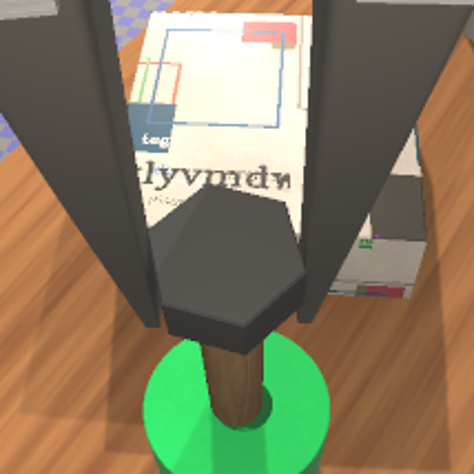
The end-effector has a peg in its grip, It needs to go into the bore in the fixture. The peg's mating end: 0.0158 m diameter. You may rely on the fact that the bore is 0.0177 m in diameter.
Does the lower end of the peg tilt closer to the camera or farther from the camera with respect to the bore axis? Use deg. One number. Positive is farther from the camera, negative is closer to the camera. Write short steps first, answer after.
If it were straight, the peg would be seen about 24° from end-on
It's seen about 18° from end-on
Its tail end leans 24 - 18 = 6° closer to the camera, so its lower end points farther from the camera
Answer: 6
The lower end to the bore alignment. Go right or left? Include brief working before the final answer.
Lower end at (236, 401), bore at (243, 404)
Gap along the axis ≈ 0.9 mm
Pushed straight in, it lands at (236, 402)
Its miss has a component of 6.8 px left
Scale that way ≈ 3.31 px/mm
Offset = 6.8 / 3.31 = 2.1 mm
Answer: right
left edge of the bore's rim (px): (214, 405)
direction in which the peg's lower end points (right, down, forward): [0.02, 0.45, 0.89]
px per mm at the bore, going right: 3.3
